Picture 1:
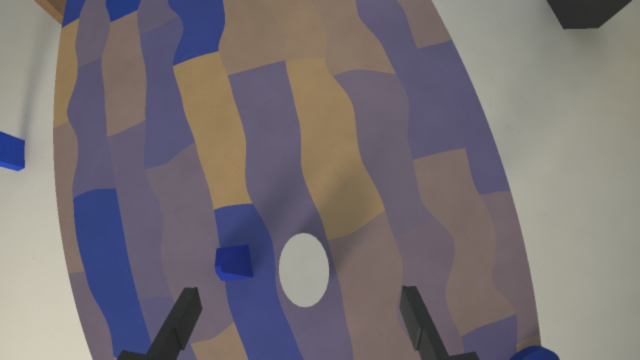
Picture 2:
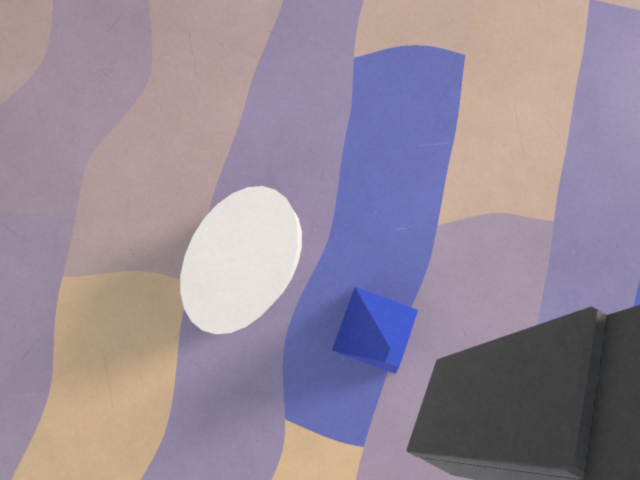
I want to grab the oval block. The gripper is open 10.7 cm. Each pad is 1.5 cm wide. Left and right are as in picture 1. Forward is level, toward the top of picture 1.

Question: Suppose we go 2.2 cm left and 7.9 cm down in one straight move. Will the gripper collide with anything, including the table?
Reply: No.
